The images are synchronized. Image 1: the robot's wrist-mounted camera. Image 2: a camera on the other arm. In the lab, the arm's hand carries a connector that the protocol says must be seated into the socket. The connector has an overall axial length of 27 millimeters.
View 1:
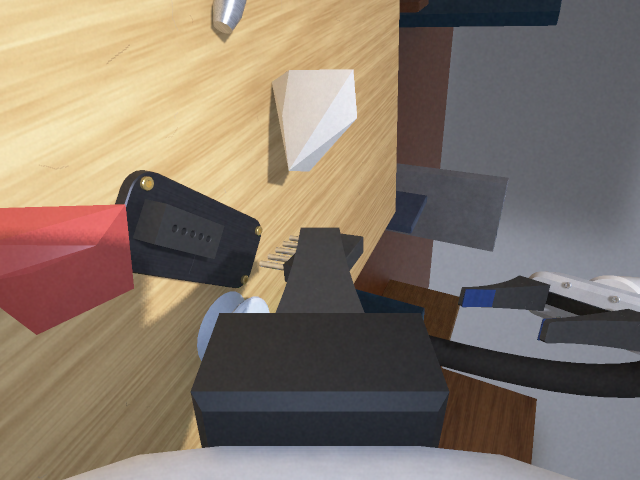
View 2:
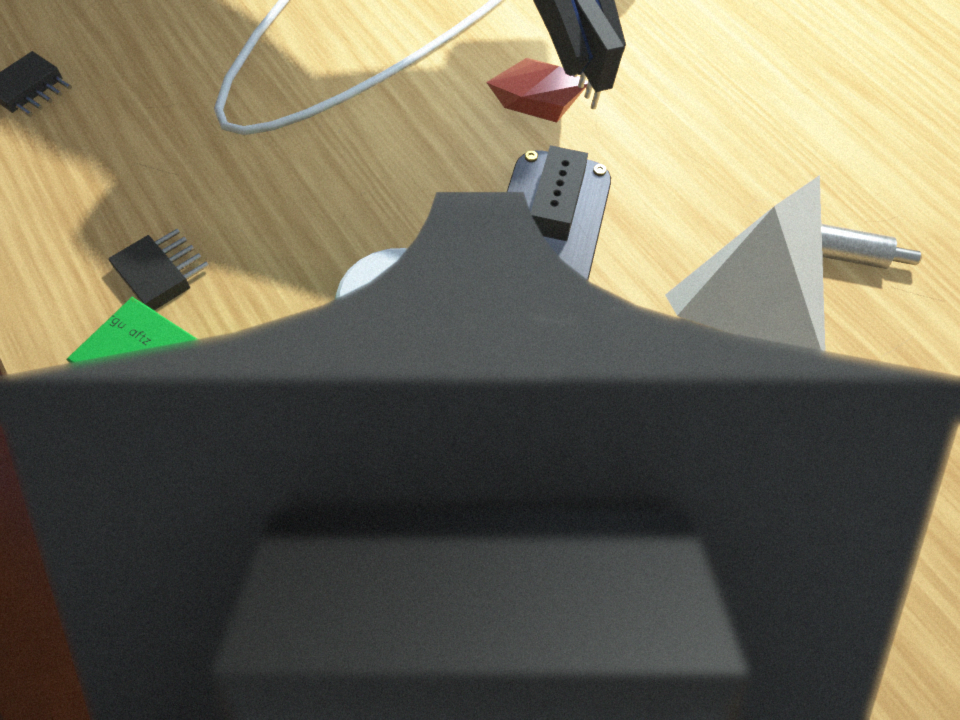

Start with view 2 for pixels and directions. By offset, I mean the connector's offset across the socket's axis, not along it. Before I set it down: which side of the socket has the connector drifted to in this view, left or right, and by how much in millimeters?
Right, 2 millimeters
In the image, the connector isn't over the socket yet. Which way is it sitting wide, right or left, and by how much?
Right, 2 mm
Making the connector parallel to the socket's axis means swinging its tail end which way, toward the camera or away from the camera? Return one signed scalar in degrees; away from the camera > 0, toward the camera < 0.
1
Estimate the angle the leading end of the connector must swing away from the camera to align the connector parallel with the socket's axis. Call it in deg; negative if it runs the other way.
-1
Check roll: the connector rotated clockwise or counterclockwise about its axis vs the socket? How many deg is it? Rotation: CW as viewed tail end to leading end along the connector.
counterclockwise, 36°
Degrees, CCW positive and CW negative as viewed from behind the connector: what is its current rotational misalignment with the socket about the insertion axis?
36°
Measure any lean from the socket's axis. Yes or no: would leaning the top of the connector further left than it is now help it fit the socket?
yes
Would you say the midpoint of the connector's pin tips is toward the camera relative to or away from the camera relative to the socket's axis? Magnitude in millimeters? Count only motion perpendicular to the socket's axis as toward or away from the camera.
away, 6 mm
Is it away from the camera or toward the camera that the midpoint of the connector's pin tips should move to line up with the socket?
toward
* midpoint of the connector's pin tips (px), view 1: (276, 249)
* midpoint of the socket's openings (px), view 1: (193, 234)
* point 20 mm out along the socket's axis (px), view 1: (233, 244)
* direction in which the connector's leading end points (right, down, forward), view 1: [-0.91, -0.13, 0.39]
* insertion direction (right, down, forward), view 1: [-0.89, -0.20, 0.40]
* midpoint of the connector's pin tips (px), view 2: (580, 85)
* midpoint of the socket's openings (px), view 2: (559, 183)
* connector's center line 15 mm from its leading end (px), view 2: (589, 50)
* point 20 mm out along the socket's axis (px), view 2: (565, 144)
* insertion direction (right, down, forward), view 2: [-0.01, 0.49, 0.87]
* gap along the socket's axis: 42 mm
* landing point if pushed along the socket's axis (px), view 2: (567, 172)
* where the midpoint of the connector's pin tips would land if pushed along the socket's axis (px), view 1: (184, 226)
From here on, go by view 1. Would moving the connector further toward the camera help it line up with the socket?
No
